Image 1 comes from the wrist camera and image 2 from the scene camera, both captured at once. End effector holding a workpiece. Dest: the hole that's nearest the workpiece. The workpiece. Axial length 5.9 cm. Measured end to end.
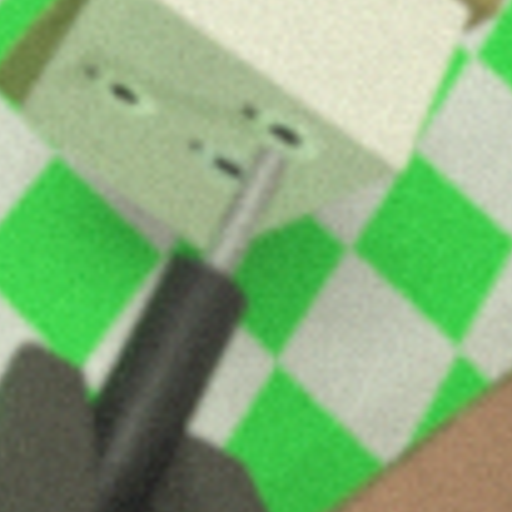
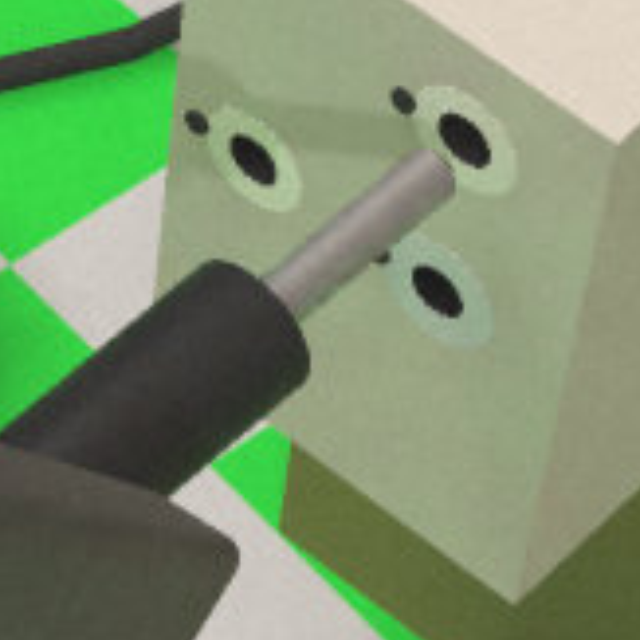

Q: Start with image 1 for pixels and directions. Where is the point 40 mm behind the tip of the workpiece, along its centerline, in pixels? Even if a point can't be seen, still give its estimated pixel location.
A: (114,463)
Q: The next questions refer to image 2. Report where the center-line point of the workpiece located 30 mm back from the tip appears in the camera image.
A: (122,432)
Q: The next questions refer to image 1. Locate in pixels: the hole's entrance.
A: (285,135)
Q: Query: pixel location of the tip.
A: (275,154)
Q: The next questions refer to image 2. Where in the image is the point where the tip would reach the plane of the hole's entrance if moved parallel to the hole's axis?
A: (464,145)
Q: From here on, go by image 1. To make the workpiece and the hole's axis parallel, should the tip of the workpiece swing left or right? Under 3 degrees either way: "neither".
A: neither
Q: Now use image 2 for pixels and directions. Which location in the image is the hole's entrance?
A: (464,140)
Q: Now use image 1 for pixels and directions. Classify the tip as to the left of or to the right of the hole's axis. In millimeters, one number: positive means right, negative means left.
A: -0.1
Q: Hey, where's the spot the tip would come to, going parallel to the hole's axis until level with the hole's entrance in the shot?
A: (283,136)
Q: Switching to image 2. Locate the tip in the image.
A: (438,168)
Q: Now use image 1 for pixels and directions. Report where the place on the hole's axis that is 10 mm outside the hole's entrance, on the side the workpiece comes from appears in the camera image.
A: (251,204)
